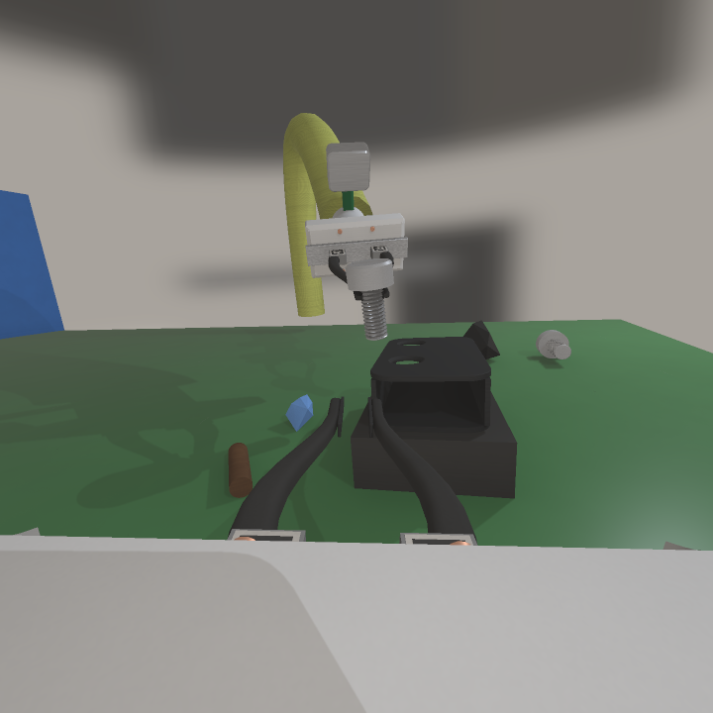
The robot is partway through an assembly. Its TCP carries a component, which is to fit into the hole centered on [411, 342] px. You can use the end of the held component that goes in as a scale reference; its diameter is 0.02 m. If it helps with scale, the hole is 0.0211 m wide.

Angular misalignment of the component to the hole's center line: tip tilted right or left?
right
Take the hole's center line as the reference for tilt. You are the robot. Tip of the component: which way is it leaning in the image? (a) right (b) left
a
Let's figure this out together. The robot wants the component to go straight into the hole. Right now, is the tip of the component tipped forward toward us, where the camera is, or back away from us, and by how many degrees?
Back away from us, 10.7 degrees.
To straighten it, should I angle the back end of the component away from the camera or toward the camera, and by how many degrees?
Away from the camera, 10.7 degrees
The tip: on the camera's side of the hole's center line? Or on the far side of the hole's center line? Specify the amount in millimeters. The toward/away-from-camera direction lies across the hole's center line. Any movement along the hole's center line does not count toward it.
Unclear from this view: probably between 3 mm to the camera's side and 16 mm to the far side. A closer look or another angle would help.
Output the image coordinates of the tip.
x=376, y=336
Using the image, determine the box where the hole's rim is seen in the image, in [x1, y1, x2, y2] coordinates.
[399, 340, 423, 345]
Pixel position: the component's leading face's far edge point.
x=376, y=333
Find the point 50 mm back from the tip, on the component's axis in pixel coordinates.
x=370, y=279
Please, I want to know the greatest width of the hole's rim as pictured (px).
25 px
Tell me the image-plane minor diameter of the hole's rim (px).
5 px
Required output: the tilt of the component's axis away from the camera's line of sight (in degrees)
70.0°
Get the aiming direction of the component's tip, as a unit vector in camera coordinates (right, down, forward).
[0.13, 0.91, 0.40]
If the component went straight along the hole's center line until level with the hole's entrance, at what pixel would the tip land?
x=377, y=343
